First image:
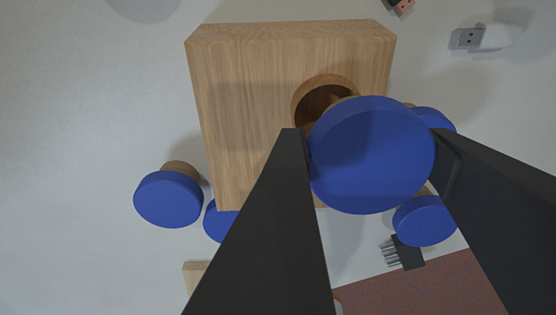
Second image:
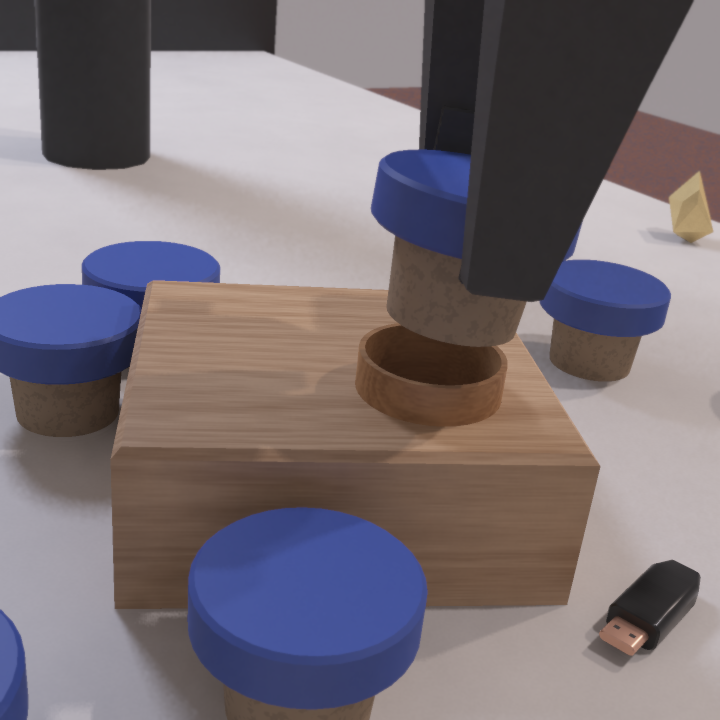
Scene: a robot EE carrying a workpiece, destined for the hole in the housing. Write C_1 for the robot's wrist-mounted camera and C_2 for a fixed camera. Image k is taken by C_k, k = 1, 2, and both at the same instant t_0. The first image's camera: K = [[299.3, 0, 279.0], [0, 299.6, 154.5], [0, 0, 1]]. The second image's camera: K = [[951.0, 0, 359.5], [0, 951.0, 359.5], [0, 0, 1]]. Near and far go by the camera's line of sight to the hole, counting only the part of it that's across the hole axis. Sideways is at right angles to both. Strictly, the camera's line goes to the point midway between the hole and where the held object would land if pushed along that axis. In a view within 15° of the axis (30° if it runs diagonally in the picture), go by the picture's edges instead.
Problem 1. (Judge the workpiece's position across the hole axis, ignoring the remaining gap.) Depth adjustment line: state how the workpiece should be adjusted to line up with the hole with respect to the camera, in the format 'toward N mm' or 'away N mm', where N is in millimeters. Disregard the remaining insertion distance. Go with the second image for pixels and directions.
away 7.3 mm
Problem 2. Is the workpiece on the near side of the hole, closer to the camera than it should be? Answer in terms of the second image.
Yes
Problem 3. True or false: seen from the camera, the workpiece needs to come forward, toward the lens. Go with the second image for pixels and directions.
False
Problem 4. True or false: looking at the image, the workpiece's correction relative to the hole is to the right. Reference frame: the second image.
False
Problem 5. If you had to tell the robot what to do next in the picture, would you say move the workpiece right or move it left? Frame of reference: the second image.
I'd say move it left.
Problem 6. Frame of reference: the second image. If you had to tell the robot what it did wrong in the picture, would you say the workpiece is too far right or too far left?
I'd say it's too far right.
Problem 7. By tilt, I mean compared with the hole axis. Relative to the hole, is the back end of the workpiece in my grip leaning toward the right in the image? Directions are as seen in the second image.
Yes
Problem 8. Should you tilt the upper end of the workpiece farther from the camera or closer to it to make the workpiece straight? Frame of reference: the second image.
closer
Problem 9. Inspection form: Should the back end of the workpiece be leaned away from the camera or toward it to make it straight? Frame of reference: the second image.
The back end should be leaned 2° toward the camera.
